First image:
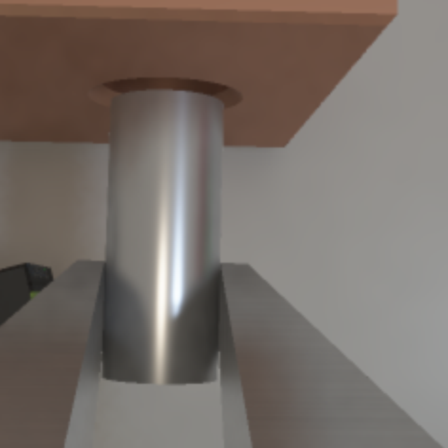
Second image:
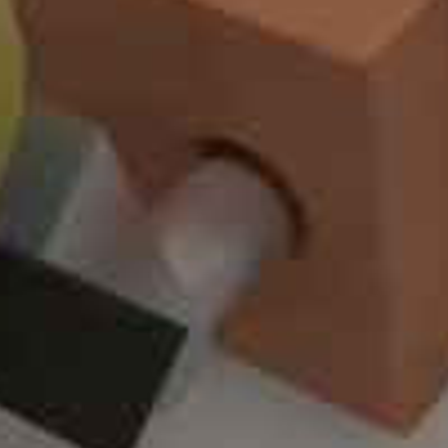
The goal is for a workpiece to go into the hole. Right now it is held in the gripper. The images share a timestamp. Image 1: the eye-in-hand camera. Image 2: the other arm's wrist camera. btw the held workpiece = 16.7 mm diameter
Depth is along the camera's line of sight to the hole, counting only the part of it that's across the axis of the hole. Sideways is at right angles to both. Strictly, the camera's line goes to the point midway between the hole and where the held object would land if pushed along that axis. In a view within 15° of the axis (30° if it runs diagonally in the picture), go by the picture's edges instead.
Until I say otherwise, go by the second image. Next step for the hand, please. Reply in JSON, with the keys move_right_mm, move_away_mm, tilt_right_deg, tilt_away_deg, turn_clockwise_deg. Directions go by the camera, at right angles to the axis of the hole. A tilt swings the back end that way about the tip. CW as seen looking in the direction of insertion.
{"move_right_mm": -0.3, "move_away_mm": 0.0, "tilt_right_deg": 0, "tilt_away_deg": 0, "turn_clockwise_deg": 0}
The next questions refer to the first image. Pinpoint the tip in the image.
(167, 103)
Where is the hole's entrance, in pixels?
(165, 97)
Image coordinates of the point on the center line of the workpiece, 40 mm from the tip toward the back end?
(159, 375)
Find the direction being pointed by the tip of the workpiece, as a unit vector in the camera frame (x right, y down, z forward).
[0.03, -1.00, 0.09]
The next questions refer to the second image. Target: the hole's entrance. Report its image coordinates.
(244, 199)
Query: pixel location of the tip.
(242, 205)
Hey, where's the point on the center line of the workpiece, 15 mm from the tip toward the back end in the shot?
(178, 273)
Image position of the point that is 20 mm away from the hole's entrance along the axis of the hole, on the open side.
(159, 291)
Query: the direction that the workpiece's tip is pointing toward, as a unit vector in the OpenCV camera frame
[0.55, -0.68, 0.50]
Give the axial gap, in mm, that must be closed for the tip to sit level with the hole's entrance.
0.9 mm
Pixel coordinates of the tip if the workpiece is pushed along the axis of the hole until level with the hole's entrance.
(246, 201)
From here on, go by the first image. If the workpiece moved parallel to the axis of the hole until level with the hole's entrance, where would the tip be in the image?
(167, 97)
